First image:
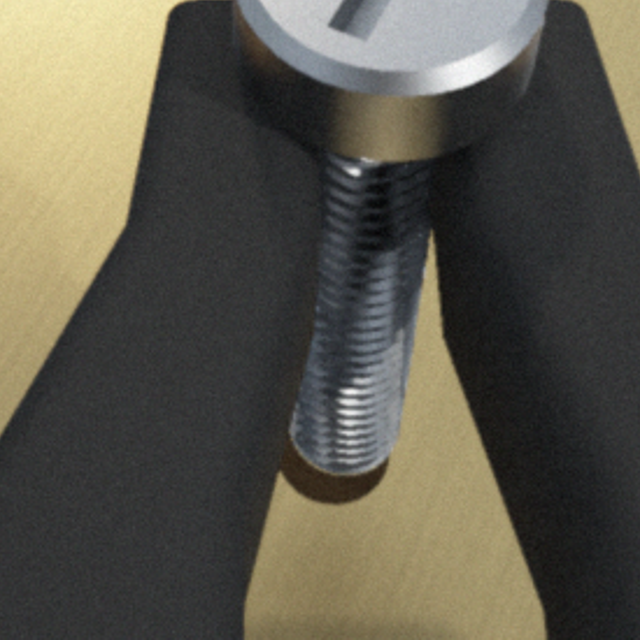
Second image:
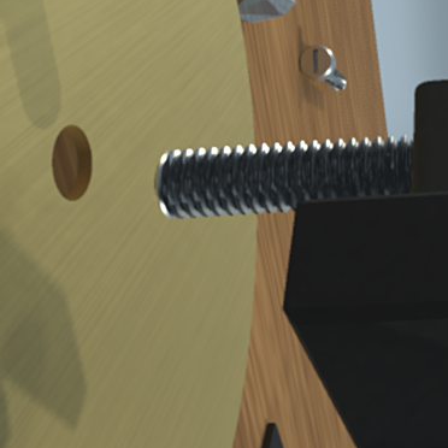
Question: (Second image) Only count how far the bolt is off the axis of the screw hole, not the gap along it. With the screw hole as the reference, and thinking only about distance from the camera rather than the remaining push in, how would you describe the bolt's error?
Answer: Closer to the camera than the target

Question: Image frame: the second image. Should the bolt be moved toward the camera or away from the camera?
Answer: away from the camera

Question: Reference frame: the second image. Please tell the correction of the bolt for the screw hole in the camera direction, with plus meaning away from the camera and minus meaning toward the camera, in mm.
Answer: +3 mm

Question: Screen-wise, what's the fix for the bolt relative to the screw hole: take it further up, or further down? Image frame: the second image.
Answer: Take it further up on the screen.
